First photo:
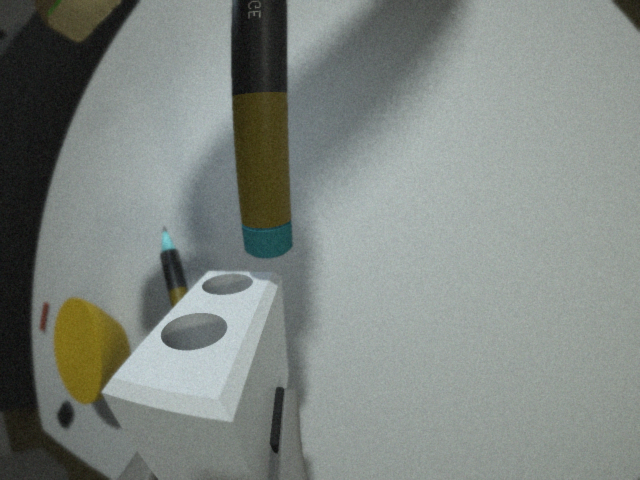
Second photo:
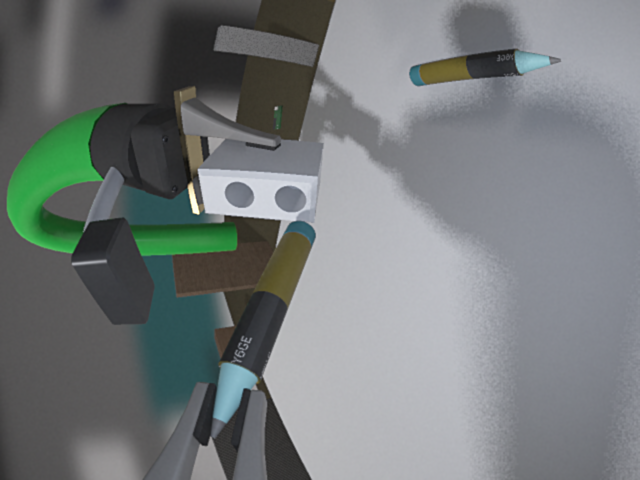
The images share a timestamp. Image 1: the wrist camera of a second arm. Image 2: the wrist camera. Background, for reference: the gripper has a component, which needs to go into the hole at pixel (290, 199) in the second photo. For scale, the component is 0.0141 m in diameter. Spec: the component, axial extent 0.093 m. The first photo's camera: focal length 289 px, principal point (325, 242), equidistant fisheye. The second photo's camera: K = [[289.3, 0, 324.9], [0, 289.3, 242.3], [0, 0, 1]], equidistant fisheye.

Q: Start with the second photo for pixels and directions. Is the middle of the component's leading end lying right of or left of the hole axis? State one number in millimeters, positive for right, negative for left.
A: +8.5
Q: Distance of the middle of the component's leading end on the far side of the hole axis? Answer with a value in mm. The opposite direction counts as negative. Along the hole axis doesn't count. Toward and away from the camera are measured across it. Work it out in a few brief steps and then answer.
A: The second photo: leading end at (301, 231), hole at (290, 199)
The first photo: leading end at (268, 248), hole at (227, 283)
Let g be the gap along the axis, d the offset away from the second photo's camera, and s the offset to the right in the second photo
s ≈ 8.5 mm
In the second photo it looks 12.8 mm out along the axis: 0.56 g + 0.83 d - 0.05 s = 12.8
In the first photo it looks 8.5 mm out along the axis: 0.92 g - 0.2 d + 0.34 s = 8.5
Solving: g = 8.3 mm, d = 10.3 mm
=> +10.3
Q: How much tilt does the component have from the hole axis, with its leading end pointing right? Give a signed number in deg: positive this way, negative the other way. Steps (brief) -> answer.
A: Leading end at (301, 231)
50 mm back along its center line: (262, 320)
If it were straight, that would be at (284, 324)
The difference has a component of 23.2 px left
At about 2.93 px/mm, that's 23.2 / 2.93 = 7.9 mm
Its rear end leans asin(7.9 / 50) = 9° that way, so its leading end points right
=> +9
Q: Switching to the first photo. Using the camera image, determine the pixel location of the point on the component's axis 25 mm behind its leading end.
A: (262, 162)
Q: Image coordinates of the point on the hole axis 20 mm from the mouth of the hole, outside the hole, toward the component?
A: (220, 213)
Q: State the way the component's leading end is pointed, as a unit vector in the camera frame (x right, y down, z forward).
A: [0.00, 0.90, 0.43]
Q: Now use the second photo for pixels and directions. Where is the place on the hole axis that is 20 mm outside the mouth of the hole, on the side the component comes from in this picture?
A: (282, 226)
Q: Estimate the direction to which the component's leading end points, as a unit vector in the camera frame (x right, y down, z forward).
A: [0.22, -0.63, 0.75]
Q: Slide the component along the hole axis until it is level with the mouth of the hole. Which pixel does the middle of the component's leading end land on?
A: (303, 220)
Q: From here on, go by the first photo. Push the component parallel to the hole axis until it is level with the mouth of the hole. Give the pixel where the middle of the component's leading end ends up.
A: (270, 275)
